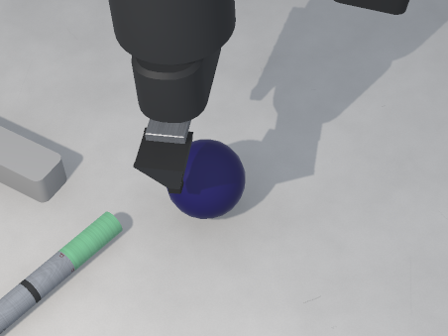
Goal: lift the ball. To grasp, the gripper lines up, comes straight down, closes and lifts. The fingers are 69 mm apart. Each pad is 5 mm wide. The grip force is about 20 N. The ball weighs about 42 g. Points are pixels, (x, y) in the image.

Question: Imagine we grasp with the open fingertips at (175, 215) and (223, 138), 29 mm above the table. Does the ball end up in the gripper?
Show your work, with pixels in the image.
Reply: Way in: clear.
The fingers overlap it by 22 mm from their tips.
Width at the pads: 49 mm
Once gripped, the pads press on it about 10° from head-on.
Weight: about 42 g
Center of mass: (205, 179), 3 mm horizontally from the middle of where it's gripped
The pads can hold that.
Answer: Yes
